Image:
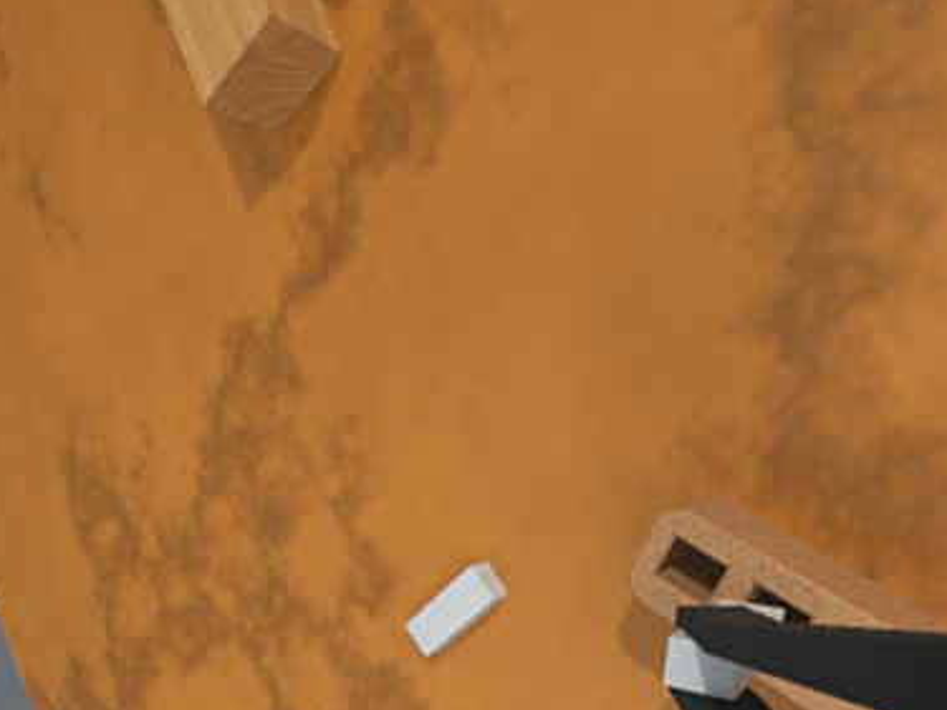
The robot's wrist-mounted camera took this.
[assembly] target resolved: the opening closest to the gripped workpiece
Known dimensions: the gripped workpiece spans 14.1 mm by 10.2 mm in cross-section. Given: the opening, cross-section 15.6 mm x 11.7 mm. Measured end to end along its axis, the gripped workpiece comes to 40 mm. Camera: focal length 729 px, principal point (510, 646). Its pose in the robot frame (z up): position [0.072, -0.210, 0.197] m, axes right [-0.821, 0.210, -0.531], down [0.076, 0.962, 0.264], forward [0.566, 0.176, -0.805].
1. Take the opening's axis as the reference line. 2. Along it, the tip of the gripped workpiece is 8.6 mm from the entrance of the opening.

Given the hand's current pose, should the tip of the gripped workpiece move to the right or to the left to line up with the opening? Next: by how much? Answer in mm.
Right, 2.5 mm
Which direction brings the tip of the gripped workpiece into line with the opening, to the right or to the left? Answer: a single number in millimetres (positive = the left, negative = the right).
-2.5
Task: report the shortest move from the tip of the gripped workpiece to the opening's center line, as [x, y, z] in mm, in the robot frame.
[-2.2, 1.5, 0.0]
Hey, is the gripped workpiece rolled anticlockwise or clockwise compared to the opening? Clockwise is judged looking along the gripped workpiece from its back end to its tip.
Anticlockwise
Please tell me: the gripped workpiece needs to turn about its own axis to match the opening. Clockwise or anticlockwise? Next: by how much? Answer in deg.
Clockwise, 23°
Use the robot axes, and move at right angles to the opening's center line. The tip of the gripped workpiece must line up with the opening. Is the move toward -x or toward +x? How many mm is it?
-x, 2.2 mm
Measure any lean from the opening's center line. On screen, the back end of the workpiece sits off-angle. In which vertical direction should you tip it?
Down
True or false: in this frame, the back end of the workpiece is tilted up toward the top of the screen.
True
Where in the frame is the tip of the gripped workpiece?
(750, 624)
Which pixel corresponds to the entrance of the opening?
(769, 621)
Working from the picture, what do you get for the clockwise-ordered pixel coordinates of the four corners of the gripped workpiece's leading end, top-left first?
(724, 599), (784, 609), (777, 650), (718, 639)
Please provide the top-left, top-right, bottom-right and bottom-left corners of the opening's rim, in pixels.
(754, 584), (811, 619), (784, 657), (730, 623)
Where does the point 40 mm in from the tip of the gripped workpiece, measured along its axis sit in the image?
(701, 667)
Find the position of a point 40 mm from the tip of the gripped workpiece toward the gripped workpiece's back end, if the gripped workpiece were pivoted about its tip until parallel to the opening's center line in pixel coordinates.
(696, 673)
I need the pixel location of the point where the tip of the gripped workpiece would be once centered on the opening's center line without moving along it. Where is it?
(760, 629)
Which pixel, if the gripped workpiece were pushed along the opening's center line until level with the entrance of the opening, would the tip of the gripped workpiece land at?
(759, 616)
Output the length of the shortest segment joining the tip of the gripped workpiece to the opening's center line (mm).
2.6 mm
